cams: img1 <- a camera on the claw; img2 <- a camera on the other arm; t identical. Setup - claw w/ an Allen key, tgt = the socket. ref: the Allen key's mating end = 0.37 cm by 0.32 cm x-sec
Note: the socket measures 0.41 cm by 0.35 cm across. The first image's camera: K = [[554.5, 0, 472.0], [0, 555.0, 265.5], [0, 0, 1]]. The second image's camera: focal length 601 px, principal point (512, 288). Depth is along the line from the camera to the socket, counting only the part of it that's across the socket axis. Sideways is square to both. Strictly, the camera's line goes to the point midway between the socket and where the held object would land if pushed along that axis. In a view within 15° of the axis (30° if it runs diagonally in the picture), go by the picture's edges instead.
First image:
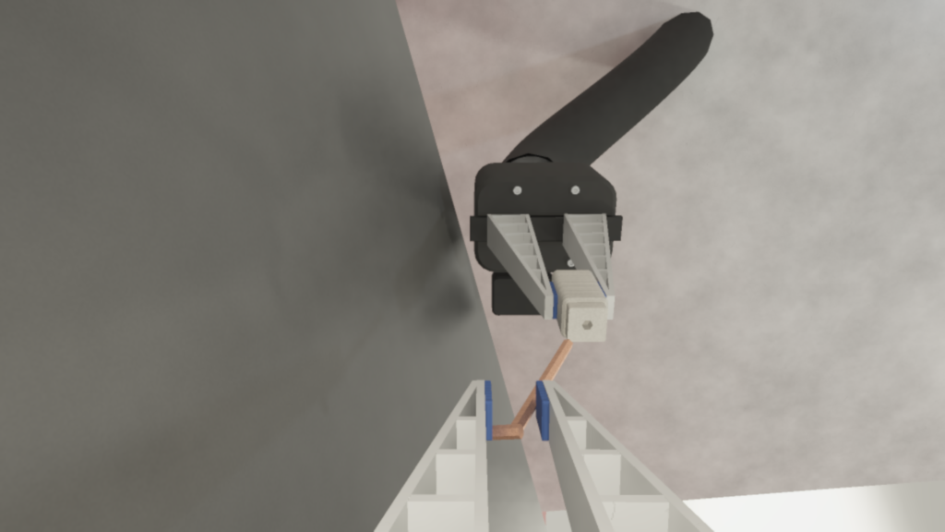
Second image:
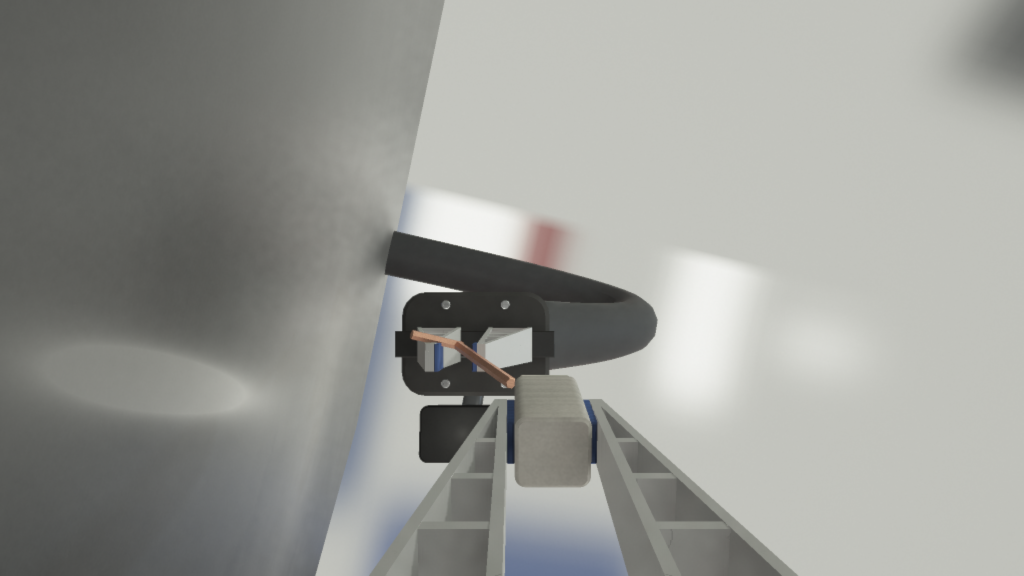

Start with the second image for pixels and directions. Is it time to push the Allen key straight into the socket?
Not yet. Swing the Allen key's rear end 23 deg right, pivoting on its leading end. Turn it 18 deg clockwise, as seen from its rear end. Move the Allen key 0.95 cm right. Then guide it straight in.
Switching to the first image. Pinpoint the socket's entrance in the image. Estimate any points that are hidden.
(587, 325)
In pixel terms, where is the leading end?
(568, 343)
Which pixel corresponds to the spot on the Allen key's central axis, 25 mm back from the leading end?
(546, 378)
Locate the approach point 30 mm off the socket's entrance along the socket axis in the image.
(605, 366)
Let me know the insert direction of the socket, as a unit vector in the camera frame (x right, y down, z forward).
[0.01, -0.33, 0.95]
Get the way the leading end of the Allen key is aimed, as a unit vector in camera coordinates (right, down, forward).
[0.40, -0.30, 0.87]
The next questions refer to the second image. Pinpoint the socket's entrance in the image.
(544, 397)
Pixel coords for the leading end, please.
(510, 383)
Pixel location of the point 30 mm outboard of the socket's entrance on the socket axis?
(539, 367)
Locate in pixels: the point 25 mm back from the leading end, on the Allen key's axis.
(482, 363)
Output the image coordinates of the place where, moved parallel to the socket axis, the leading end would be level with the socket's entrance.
(510, 400)
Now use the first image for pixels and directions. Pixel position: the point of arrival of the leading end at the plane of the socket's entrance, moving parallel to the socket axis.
(561, 323)
